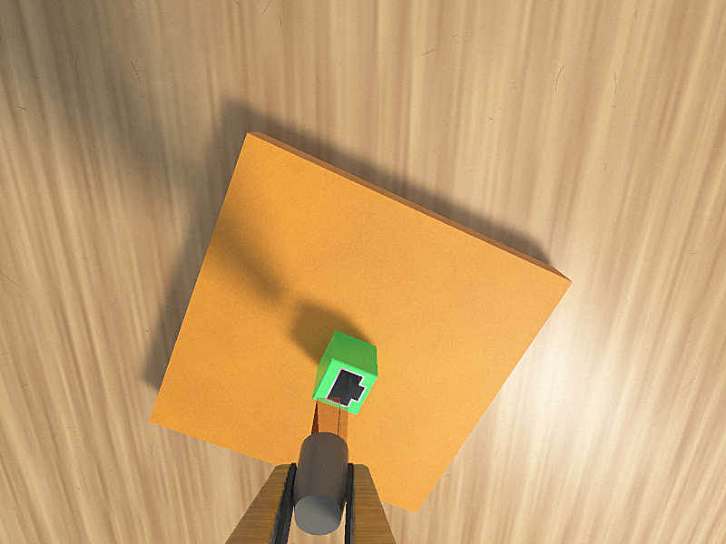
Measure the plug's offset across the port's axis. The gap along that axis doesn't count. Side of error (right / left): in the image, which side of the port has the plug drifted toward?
Left
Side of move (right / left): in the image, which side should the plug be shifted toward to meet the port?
Right
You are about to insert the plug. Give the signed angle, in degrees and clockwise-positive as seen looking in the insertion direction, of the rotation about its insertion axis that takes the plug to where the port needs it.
+24.4°
